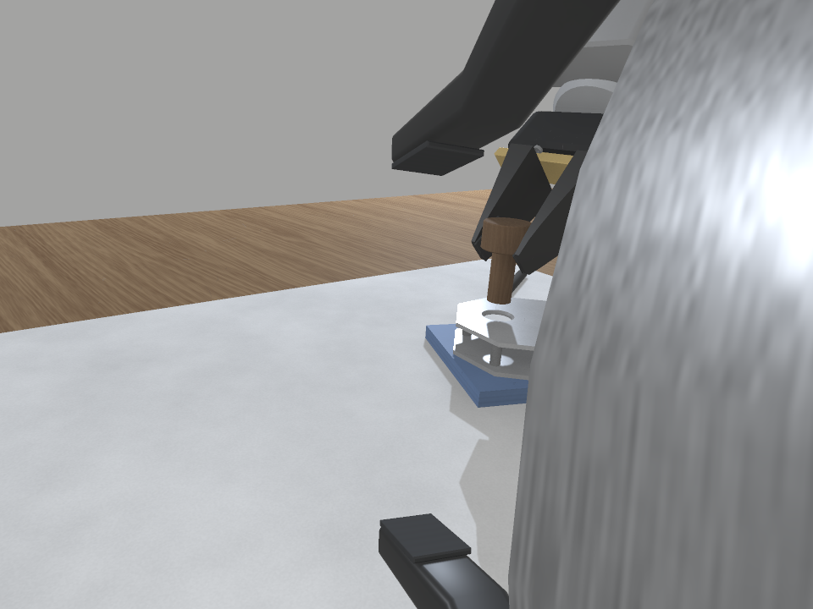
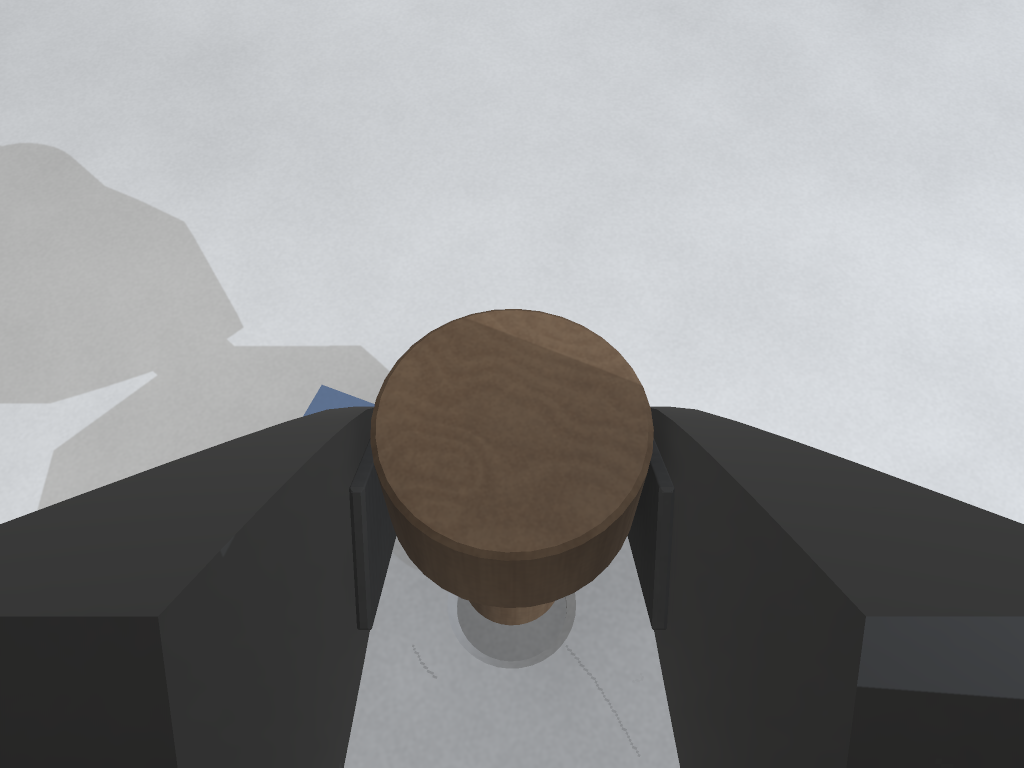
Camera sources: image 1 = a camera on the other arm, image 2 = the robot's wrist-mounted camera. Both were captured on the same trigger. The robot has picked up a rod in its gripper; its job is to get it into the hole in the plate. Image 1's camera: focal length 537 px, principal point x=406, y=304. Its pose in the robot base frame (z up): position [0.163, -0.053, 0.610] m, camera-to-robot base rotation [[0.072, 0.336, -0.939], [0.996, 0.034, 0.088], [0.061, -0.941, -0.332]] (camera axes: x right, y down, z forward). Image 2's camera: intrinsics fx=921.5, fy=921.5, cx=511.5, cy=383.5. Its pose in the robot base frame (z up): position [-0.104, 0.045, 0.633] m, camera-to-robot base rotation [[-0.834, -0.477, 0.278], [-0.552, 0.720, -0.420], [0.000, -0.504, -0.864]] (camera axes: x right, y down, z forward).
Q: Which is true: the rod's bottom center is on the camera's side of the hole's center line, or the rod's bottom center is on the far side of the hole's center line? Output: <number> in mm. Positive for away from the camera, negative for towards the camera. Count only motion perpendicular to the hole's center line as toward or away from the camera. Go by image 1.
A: -1
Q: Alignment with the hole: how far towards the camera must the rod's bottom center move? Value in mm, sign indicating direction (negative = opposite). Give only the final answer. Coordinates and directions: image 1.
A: -1
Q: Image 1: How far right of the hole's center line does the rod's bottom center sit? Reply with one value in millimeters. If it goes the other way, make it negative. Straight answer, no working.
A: -1
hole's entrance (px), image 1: x=497, y=315
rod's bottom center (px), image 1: x=498, y=300
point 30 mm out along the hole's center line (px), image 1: x=505, y=257
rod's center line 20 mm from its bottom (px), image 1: x=503, y=261
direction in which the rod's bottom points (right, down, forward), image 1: [-0.06, 0.94, 0.33]
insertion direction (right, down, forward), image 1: [-0.06, 0.94, 0.33]
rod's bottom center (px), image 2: x=512, y=576
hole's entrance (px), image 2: x=511, y=603
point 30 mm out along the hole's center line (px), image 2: x=511, y=512
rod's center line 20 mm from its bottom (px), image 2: x=512, y=511
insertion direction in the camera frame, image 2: [0.00, 0.50, 0.86]
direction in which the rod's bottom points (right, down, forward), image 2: [0.00, 0.50, 0.86]
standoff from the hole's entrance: 8 mm
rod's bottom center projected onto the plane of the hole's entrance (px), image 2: x=512, y=596
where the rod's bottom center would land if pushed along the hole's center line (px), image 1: x=496, y=315
